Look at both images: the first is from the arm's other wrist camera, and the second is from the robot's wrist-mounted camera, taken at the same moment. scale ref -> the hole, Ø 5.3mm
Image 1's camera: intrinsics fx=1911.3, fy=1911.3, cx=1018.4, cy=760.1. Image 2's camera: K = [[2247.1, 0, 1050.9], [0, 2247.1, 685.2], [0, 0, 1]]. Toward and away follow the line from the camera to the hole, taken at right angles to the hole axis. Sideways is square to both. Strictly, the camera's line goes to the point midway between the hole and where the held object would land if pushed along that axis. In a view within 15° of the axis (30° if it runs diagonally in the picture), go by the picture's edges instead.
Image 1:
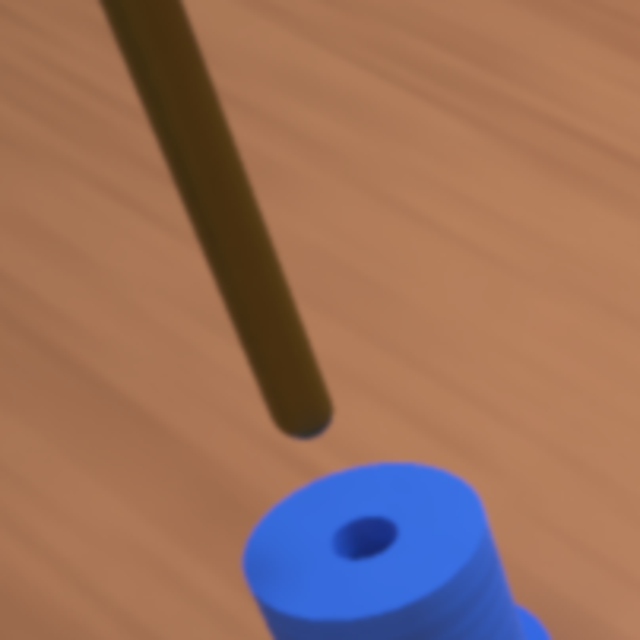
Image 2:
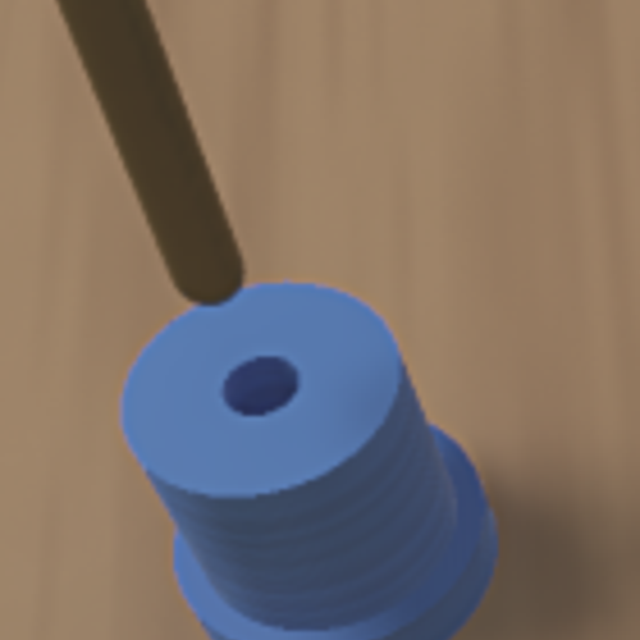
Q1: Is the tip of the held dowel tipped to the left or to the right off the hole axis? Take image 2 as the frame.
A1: left
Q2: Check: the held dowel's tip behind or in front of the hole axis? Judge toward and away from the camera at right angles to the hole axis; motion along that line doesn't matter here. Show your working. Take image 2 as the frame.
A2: Image 2: tip at (217, 296), hole at (261, 385)
Image 1: tip at (310, 431), hole at (364, 537)
Let g be the gap along the axis, d the offset away from image 2's camera, and s the offset to the right in image 2
s ≈ 0.0 mm
In image 2 it looks 6.2 mm out along the axis: 0.7 g + 0.72 d = 6.2
In image 1 it looks 8.7 mm out along the axis: 0.8 g - 0.45 d - 0.41 s = 8.7
Solving: g = 10.2 mm, d = -1.3 mm
=> in front
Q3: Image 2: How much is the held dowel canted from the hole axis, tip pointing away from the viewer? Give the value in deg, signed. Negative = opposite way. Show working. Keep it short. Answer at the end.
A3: If it were straight, the held dowel would be seen about 46° from end-on
It's seen about 51° from end-on
Its top leans 51 - 46 = 5° away from the viewer, so its tip points toward the viewer
=> -5
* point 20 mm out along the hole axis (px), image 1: (282, 326)
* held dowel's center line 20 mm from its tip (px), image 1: (223, 210)
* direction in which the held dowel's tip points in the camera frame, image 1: [0.00, 0.61, 0.79]
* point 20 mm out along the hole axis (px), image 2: (157, 174)
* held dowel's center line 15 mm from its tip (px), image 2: (143, 107)
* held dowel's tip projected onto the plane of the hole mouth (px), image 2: (267, 398)
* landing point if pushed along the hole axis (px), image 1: (350, 534)
